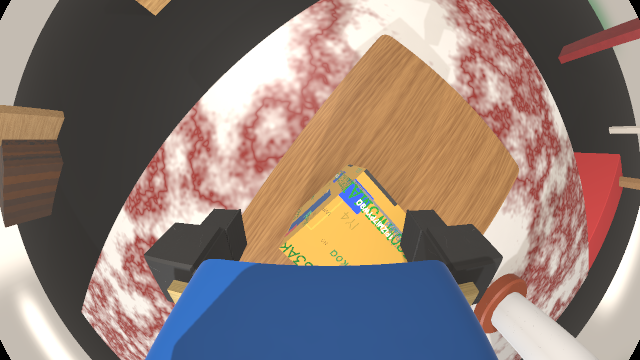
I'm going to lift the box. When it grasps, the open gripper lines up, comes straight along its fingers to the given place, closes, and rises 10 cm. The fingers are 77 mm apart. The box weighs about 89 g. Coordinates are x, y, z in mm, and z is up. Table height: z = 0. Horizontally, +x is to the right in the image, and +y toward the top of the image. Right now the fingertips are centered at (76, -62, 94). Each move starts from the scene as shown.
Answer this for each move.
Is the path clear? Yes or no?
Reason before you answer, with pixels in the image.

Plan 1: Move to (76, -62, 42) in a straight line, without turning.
Path of the gripper's tip: (323, 229) to (323, 205)
Height above the table: 94 mm to 42 mm
After 6 mm, a finger hits the box at (397, 240).
Answer: No

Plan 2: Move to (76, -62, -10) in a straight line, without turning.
Path of the gripper's tip: (323, 229) to (323, 193)
Height above the table: 94 mm to -10 mm
After 6 mm, a finger hits the box at (397, 240).
Answer: No

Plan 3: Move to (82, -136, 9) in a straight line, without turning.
Path of the gripper's tip: (323, 229) to (329, 275)
Height above the table: 94 mm to 9 mm
After 7 mm, a finger hits the box at (397, 249).
Answer: No
